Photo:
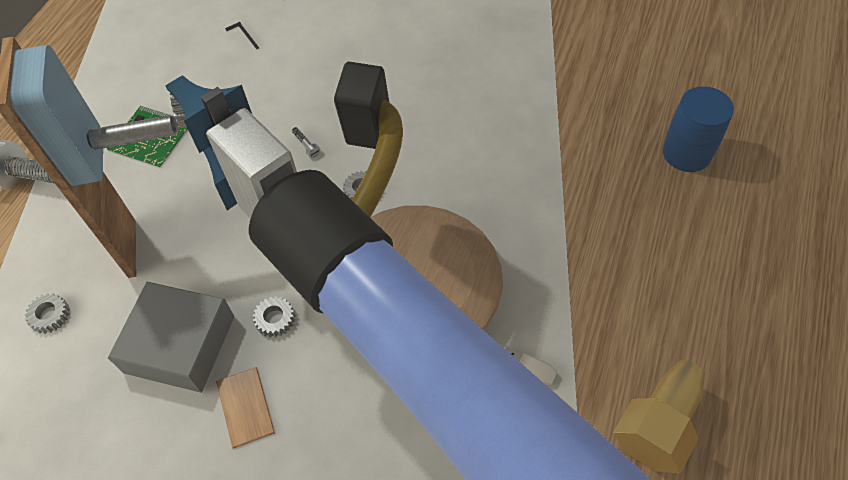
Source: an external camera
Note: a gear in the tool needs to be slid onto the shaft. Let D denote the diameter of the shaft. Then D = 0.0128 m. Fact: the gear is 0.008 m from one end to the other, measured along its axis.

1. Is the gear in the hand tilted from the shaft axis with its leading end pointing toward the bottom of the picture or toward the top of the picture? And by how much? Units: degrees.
up, 1 deg
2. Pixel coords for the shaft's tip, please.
[176, 124]
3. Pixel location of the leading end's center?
[176, 105]
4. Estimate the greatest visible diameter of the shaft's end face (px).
15 px
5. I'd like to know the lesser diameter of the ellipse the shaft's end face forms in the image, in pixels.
3 px
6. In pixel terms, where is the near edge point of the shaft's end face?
[174, 125]
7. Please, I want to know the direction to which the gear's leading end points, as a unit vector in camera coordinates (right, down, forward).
[-0.98, 0.17, -0.08]
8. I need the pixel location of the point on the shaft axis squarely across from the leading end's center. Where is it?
[180, 123]
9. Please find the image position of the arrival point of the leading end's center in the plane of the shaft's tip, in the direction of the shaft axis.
[172, 105]
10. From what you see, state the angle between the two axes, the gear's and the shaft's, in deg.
1 deg
